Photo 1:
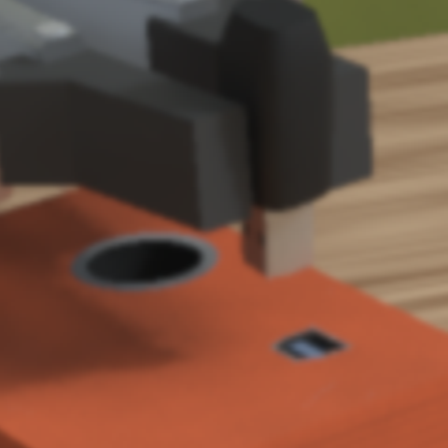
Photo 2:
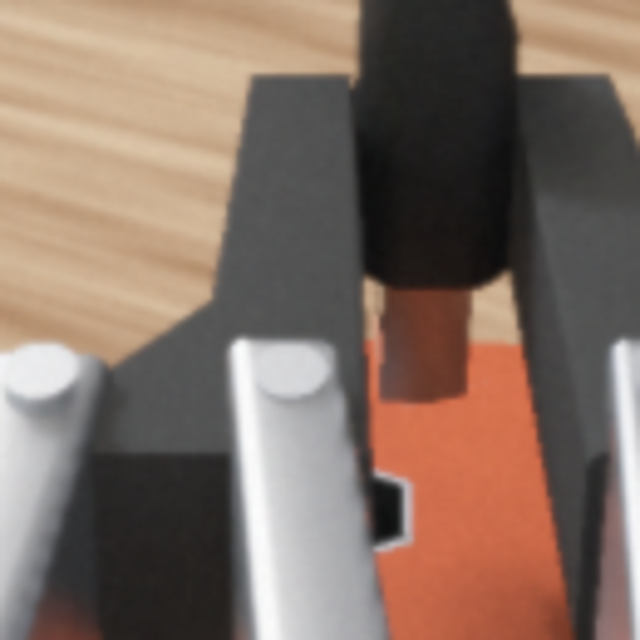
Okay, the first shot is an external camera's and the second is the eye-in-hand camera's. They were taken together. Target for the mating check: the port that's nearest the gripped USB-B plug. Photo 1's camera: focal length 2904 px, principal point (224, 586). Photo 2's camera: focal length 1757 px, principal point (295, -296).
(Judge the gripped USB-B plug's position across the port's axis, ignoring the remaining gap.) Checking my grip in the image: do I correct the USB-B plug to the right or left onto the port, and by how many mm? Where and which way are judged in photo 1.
Right, 3.8 mm

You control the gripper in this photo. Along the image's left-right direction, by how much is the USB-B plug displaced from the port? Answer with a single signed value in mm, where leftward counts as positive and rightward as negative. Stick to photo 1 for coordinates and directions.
+3.8 mm

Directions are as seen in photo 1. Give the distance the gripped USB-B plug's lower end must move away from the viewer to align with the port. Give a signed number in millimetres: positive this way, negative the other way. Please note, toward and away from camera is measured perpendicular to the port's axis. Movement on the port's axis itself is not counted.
3.0

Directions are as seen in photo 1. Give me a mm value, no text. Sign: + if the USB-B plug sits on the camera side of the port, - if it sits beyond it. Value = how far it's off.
3.0

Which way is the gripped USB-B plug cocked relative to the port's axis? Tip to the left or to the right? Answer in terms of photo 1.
left

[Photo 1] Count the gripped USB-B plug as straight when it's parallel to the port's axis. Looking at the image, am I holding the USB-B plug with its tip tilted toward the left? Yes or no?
Yes

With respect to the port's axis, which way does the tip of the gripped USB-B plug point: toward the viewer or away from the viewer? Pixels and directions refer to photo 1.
away

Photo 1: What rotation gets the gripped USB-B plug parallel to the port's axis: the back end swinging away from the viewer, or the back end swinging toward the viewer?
away
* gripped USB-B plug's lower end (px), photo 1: (274, 262)
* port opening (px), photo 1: (308, 345)
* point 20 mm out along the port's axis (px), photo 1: (299, 213)
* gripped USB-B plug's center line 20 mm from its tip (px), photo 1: (274, 133)
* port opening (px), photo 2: (359, 510)
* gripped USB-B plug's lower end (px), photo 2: (419, 376)
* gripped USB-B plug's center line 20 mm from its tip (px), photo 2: (430, 155)
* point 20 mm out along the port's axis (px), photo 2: (362, 321)
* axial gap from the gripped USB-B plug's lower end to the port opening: 14.2 mm
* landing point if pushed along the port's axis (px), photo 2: (415, 508)
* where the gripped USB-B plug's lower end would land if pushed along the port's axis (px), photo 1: (281, 356)
